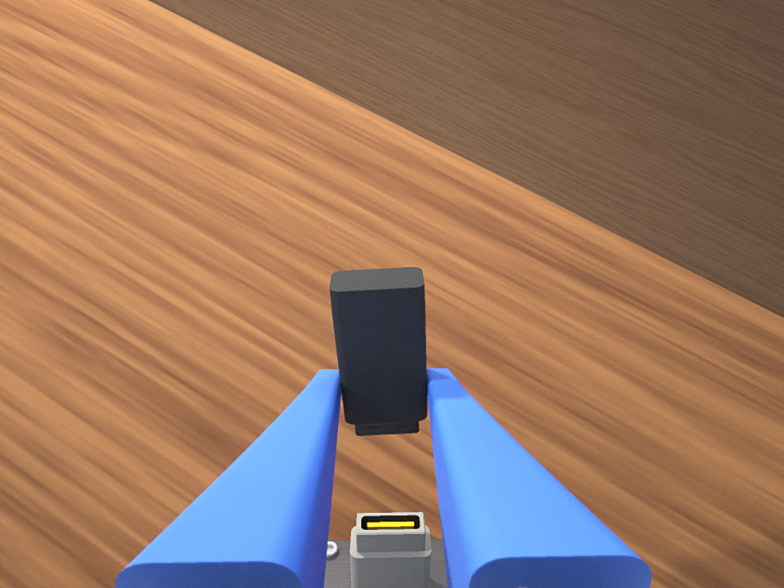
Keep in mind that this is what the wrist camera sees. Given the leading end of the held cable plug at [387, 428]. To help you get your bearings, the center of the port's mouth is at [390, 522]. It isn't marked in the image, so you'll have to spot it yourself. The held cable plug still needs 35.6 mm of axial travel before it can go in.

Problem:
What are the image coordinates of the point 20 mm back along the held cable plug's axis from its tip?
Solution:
[383, 372]
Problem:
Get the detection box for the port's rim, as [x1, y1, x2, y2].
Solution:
[360, 515, 420, 529]
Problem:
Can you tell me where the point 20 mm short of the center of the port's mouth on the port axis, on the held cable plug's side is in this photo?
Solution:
[390, 472]
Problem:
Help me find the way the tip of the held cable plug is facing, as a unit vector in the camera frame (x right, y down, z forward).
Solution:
[0.05, 0.87, 0.49]
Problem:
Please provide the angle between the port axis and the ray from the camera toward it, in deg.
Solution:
43
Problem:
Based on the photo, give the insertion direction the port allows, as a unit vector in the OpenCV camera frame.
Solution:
[0.00, 0.91, 0.40]
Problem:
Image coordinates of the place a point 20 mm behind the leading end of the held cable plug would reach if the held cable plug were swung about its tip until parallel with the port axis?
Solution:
[387, 368]
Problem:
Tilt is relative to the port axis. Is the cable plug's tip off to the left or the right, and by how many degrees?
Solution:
The right, 3°
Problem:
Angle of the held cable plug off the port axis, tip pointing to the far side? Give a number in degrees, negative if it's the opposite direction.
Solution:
5
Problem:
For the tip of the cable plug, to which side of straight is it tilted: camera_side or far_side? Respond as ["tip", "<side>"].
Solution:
["tip", "far_side"]
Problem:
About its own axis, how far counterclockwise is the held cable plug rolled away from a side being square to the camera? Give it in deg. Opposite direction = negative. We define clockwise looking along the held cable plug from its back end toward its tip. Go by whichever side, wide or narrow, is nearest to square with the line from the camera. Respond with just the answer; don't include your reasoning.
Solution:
-2
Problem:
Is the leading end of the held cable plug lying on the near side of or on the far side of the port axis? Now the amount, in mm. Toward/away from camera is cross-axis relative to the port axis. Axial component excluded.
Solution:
0 mm
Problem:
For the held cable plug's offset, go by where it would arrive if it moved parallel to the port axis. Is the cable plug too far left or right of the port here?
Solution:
left
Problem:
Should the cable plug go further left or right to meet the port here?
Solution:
right
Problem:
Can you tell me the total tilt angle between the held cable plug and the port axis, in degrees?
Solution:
6
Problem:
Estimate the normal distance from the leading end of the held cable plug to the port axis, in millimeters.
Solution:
1
